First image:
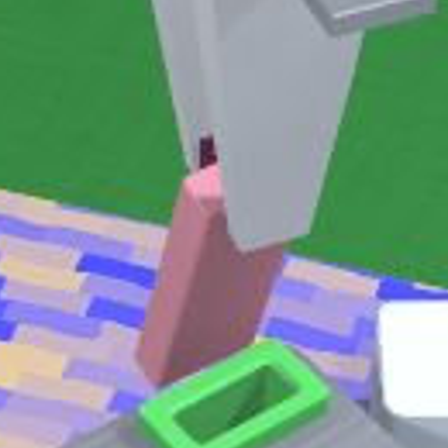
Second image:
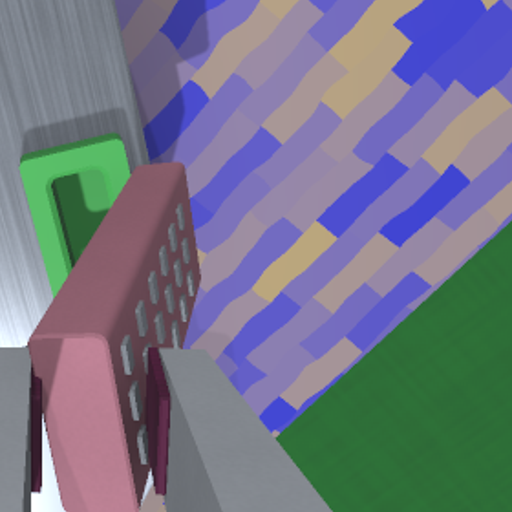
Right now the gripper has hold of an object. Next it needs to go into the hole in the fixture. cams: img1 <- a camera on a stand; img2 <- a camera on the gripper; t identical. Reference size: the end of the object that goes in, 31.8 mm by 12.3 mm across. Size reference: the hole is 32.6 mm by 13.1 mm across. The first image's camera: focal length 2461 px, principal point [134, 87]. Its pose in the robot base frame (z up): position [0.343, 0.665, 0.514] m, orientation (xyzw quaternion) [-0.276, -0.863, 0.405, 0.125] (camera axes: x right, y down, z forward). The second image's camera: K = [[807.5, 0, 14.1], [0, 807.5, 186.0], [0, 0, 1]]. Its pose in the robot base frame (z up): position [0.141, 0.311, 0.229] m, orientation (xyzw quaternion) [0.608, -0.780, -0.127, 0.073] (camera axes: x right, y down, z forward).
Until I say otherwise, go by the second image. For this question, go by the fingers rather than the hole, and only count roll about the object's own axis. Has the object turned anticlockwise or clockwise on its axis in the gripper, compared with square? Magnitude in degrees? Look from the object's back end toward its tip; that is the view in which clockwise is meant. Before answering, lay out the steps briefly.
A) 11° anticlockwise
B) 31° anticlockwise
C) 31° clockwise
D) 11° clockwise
Across its tip, its midline runs from [145, 226] to [191, 223]
Square in the fingers, that would run from [144, 222] to [191, 227]
So it's rolled about 11° anticlockwise
Answer: A
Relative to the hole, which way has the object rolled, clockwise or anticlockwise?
clockwise
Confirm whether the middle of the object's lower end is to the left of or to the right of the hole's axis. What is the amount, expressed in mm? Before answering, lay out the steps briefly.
Tip at [168, 225], hole at [90, 236]
Gap along the axis ≈ 2.4 mm
Pushed straight in, it lands at [166, 221]
Its miss has a component of 77.1 px to the right
Scale that way ≈ 4.07 px/mm
Offset = 77.1 / 4.07 = 18.9 mm
Answer: right, 18.9 mm
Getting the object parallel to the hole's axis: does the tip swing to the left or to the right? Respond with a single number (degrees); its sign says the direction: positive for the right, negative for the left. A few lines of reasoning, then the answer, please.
Tip at [168, 225]
50 mm back along its center line: [128, 320]
If it were straight, that would be at [206, 315]
The difference has a component of 76.4 px to the left
At about 5.41 px/mm, that's 76.4 / 5.41 = 14.1 mm
Its back end leans asin(14.1 / 50) = 16° that way, so its tip points to the right
Answer: -16
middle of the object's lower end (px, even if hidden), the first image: [193, 349]
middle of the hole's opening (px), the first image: [234, 400]
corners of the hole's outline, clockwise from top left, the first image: [169, 412], [268, 358], [299, 388], [199, 442]
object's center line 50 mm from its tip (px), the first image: [225, 250]
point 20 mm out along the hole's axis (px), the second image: [95, 266]
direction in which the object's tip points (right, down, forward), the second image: [0.32, -0.32, 0.89]
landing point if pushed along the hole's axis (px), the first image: [193, 356]
